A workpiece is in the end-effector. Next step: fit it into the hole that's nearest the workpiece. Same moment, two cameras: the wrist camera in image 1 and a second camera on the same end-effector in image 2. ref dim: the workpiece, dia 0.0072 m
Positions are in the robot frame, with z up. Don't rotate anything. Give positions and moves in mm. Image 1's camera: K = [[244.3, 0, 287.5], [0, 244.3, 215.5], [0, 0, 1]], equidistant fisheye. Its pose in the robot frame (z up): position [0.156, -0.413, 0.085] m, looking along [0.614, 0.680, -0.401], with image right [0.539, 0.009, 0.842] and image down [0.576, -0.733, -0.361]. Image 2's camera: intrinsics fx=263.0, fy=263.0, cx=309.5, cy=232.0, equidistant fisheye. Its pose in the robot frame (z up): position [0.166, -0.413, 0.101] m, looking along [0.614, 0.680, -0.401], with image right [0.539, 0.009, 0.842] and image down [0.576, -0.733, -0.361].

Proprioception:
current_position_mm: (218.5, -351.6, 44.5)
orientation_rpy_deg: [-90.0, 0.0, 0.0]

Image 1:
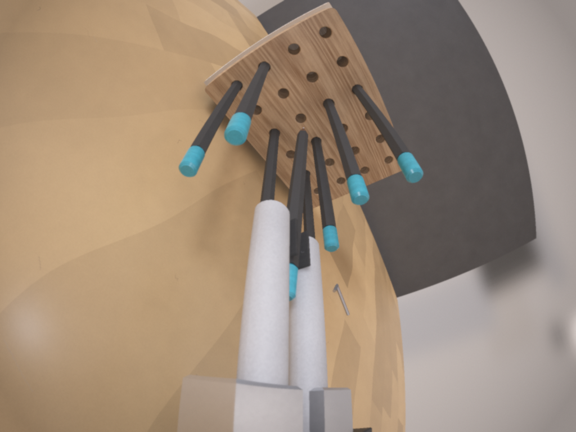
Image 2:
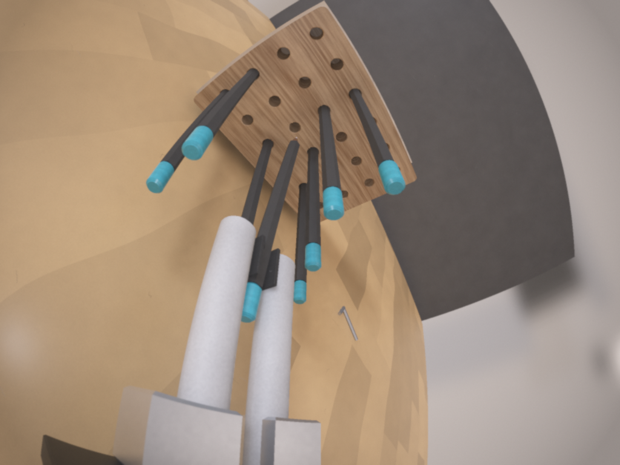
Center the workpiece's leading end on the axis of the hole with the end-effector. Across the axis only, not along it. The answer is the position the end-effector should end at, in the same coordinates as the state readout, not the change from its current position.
(215.5, -351.6, 44.6)
